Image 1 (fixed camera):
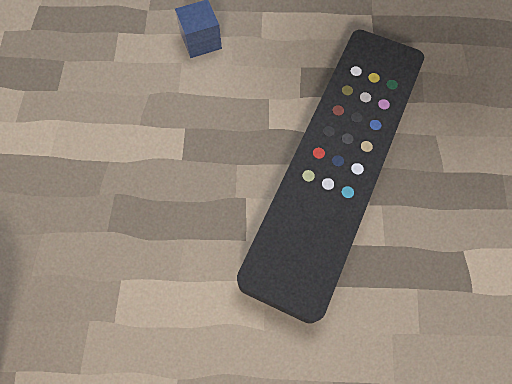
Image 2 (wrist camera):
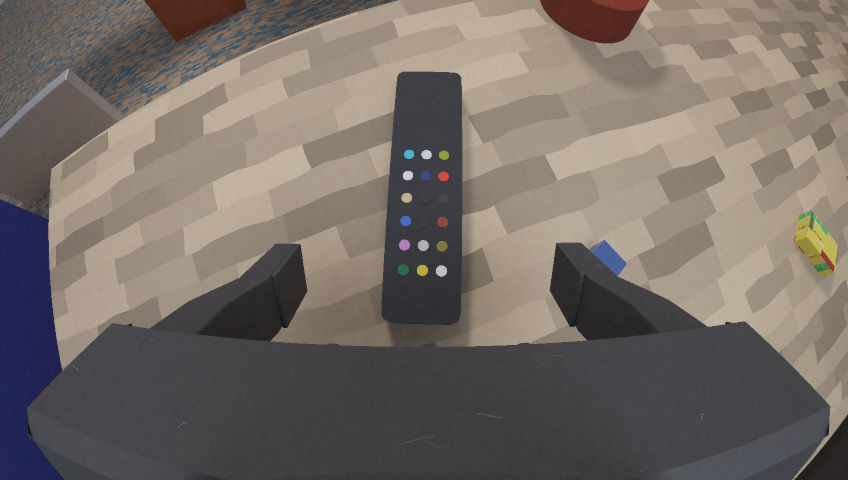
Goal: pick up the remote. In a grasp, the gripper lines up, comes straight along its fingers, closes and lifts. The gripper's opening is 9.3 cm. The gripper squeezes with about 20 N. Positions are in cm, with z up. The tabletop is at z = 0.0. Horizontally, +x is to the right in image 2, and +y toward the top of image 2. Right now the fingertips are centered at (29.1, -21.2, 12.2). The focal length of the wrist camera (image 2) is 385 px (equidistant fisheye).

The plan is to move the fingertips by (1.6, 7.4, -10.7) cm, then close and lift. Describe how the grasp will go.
It's held firmly, and lifts cleanly.
